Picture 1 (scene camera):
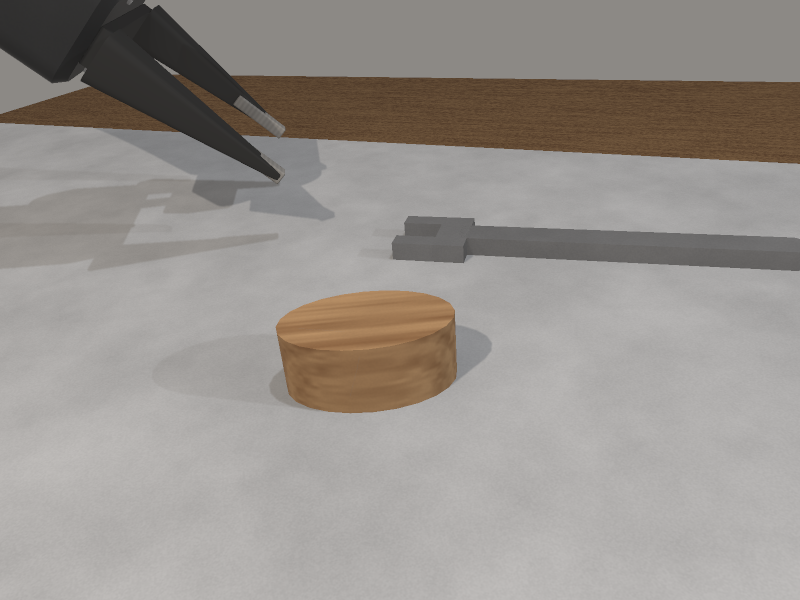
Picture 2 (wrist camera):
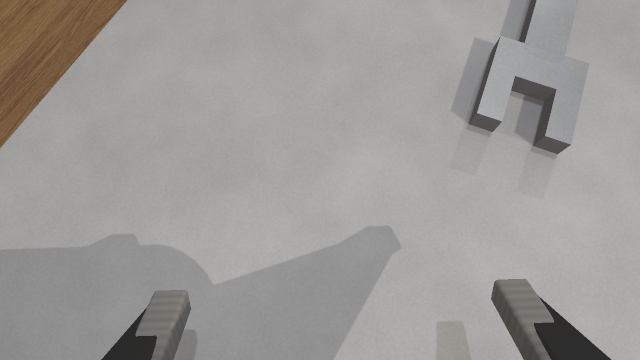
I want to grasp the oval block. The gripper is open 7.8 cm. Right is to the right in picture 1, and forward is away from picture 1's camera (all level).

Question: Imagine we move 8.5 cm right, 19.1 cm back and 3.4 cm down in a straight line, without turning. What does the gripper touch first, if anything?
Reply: The oval block
